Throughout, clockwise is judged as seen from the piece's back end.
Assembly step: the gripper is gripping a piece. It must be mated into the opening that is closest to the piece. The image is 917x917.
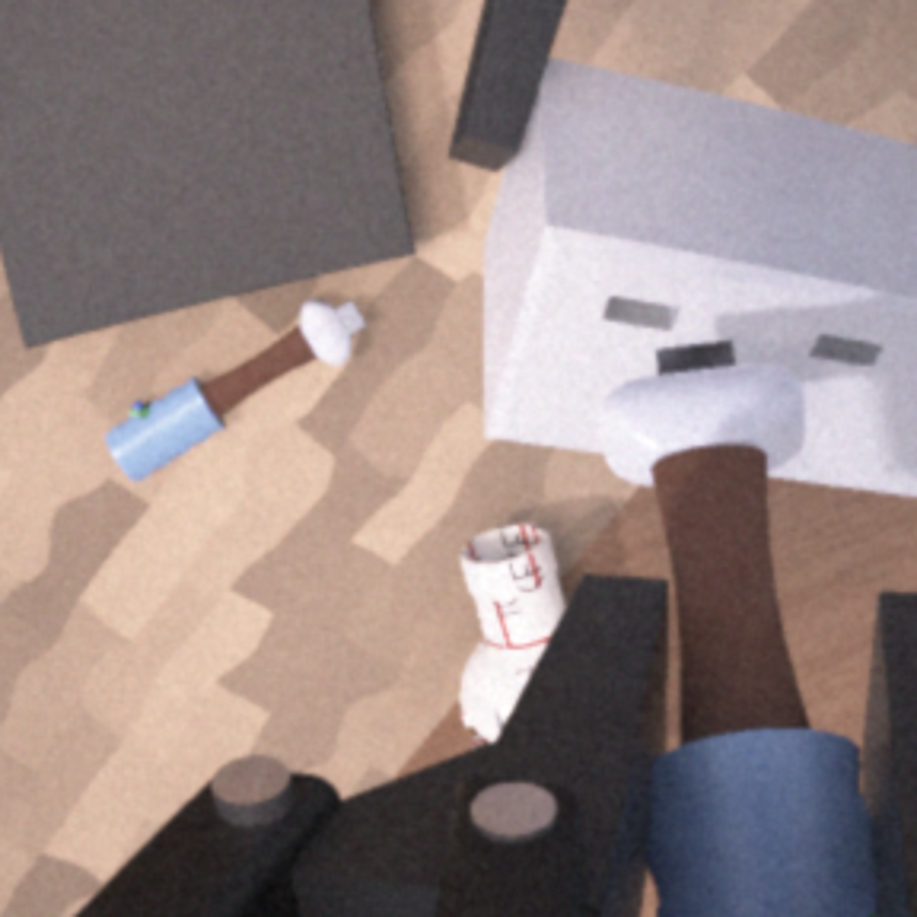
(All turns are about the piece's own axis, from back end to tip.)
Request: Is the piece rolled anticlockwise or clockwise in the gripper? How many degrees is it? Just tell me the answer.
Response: Anticlockwise, 5°
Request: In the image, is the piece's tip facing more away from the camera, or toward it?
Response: Away
